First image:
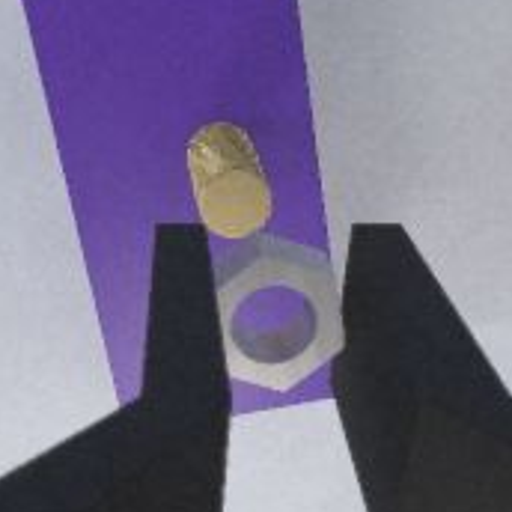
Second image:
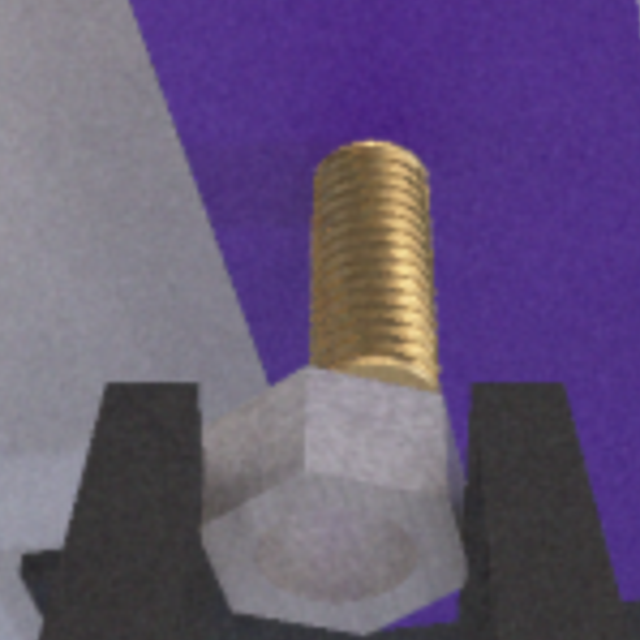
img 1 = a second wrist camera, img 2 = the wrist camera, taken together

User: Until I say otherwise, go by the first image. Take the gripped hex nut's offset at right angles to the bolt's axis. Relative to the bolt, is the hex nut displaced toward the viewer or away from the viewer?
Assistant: Away from the viewer
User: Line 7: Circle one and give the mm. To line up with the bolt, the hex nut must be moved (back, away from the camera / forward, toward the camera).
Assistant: Forward, toward the camera, 7 mm
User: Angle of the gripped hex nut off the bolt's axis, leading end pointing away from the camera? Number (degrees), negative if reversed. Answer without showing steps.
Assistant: 0
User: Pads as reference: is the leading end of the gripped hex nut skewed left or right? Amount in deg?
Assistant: 0°
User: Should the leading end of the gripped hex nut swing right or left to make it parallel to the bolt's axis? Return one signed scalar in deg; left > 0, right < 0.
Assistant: 0
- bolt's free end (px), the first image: [235, 204]
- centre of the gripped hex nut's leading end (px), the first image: [264, 296]
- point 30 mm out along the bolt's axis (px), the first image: [275, 330]
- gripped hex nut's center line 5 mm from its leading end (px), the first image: [271, 317]
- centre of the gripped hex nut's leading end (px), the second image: [336, 449]
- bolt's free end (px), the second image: [375, 402]
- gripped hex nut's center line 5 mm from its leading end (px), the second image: [336, 527]
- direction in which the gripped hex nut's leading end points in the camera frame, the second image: [0.00, -0.68, 0.74]
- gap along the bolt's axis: 9 mm
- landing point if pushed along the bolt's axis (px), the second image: [336, 329]
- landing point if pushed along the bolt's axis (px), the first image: [254, 263]
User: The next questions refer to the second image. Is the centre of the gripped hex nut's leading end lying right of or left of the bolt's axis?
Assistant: left
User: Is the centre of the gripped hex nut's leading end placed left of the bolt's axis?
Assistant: yes
